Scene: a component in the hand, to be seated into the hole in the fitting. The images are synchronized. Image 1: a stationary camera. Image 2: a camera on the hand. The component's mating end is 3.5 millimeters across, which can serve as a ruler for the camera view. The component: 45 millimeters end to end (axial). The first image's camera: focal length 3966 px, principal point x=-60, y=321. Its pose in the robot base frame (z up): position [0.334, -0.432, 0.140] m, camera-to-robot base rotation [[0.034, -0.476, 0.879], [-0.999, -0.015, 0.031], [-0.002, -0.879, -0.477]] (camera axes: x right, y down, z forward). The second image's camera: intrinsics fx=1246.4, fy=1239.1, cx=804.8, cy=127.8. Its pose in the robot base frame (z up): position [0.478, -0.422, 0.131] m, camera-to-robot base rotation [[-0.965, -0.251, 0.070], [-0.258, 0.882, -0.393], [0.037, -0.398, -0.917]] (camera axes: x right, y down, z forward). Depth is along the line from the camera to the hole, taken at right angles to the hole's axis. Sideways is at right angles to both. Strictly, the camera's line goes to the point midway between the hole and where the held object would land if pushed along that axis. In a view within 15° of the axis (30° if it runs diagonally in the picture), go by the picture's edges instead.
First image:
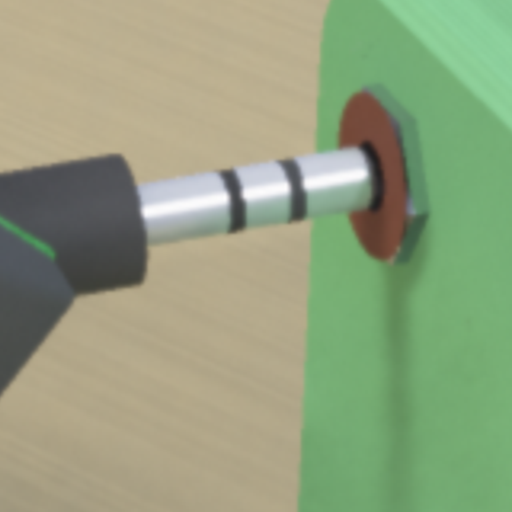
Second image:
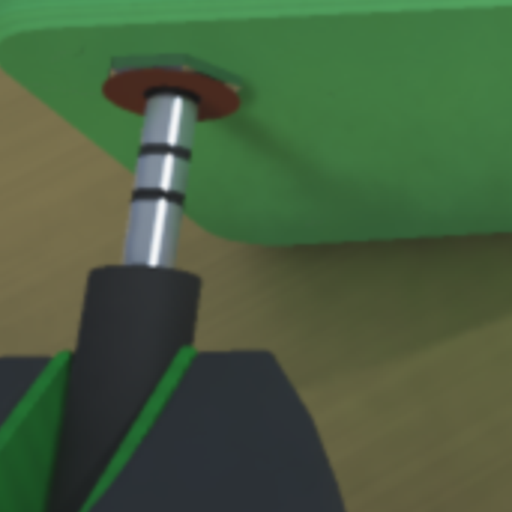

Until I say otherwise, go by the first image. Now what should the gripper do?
Tilt the component's back end 3.5° toward the viewer, pivoting on its tip. Then guide it straight in.
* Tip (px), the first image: x=368, y=177
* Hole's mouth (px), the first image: x=371, y=176
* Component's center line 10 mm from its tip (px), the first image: x=196, y=207
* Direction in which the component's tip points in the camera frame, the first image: [0.96, -0.17, 0.20]
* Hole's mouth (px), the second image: x=172, y=96
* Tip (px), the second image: x=173, y=98
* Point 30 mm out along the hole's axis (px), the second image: x=117, y=498
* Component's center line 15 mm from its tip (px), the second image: x=144, y=290
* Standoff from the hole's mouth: 0.2 mm
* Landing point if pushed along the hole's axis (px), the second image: x=174, y=96
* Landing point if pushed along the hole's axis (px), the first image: x=372, y=176
